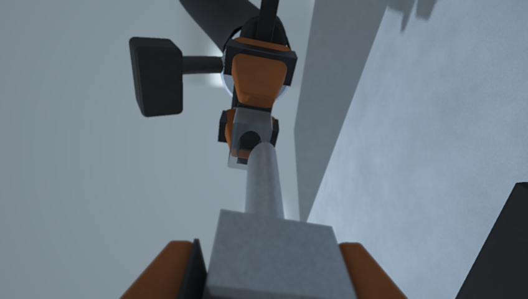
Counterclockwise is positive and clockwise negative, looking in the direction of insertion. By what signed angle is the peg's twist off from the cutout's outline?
-3.2°
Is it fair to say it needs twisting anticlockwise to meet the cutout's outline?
Yes
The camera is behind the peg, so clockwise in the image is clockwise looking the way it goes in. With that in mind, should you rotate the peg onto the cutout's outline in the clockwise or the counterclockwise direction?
Rotate it in the counterclockwise direction.
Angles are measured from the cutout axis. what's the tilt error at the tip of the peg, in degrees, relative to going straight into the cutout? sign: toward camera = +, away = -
-2.0°
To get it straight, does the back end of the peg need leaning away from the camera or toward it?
Away from the camera
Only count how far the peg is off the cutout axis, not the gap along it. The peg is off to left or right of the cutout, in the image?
Right
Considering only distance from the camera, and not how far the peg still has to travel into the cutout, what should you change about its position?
Move it farther from the camera
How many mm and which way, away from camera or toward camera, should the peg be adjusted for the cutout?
3.3 mm away from the camera.
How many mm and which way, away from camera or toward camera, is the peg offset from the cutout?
3.3 mm toward the camera.
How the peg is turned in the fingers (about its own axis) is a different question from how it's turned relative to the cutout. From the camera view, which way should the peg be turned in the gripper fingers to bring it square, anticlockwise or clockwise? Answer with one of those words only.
anticlockwise
